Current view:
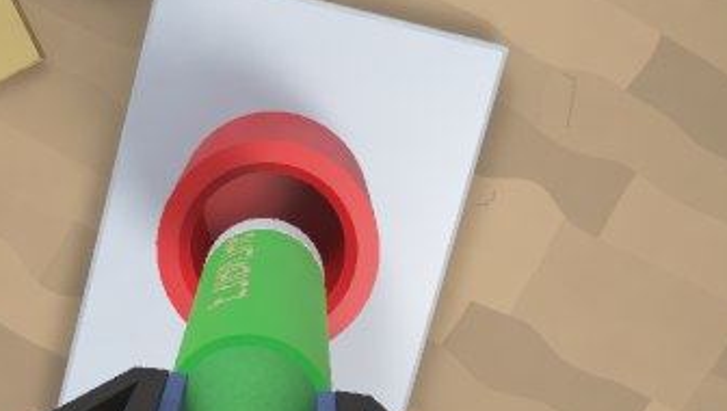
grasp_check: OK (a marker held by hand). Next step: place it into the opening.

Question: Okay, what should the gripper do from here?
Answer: It's lined up and straight, so guide it straight in.

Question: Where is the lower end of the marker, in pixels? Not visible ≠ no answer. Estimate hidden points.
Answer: x=263, y=275

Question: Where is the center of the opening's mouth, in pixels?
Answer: x=267, y=250

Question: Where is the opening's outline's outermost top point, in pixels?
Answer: x=268, y=173

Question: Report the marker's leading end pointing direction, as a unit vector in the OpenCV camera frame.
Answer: [0.08, -0.17, 0.98]

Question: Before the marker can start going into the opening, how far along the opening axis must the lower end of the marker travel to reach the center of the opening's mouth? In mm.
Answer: Unclear when looking along the axis: roughly 1 to 26 mm. A side view would settle it.

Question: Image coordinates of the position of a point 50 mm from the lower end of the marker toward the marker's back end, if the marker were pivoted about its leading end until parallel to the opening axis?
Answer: x=252, y=370

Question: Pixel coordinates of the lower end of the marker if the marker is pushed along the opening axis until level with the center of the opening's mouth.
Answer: x=266, y=253

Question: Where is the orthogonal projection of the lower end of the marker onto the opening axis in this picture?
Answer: x=264, y=273
